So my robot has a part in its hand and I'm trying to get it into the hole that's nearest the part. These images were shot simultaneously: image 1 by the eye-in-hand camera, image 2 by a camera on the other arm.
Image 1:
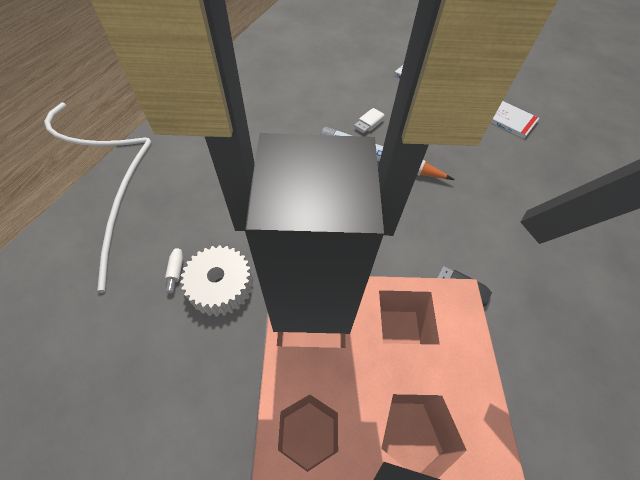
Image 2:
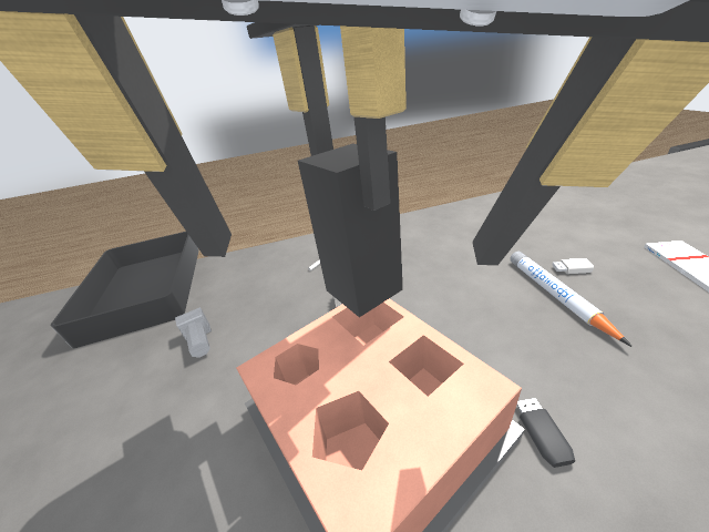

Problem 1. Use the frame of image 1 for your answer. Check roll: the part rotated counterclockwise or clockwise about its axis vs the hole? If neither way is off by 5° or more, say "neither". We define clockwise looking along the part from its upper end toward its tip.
neither
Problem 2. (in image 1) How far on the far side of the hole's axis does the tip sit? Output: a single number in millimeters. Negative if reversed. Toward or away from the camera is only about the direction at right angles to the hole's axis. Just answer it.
0.0
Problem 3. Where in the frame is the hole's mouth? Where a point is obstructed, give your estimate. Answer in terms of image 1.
[312, 313]
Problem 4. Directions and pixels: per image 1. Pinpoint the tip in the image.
[312, 296]
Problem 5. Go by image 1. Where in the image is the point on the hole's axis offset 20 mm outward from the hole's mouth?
[312, 301]
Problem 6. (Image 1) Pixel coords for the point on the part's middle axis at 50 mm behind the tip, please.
[314, 250]
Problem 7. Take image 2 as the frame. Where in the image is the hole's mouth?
[367, 316]
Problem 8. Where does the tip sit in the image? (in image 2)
[363, 290]
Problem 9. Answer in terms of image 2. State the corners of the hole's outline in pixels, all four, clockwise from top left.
[331, 316], [370, 293], [404, 316], [363, 345]
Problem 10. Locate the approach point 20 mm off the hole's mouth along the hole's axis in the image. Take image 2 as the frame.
[364, 297]
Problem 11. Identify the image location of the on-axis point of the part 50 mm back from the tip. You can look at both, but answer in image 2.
[355, 228]
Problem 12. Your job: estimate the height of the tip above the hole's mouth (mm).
26.5 mm
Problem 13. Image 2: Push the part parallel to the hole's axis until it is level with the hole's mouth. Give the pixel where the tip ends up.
[367, 316]
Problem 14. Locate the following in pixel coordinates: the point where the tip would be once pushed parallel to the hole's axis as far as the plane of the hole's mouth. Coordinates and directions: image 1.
[312, 313]
